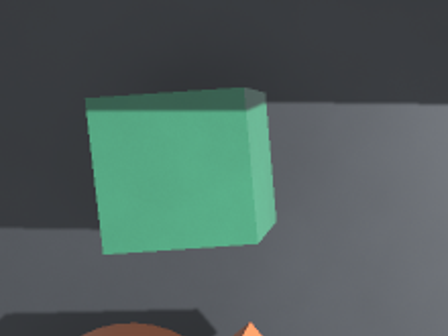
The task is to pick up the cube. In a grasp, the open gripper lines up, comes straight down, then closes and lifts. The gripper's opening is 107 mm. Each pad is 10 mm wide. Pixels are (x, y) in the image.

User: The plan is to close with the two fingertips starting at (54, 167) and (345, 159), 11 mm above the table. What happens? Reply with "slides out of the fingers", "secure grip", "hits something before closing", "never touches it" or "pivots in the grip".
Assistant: secure grip
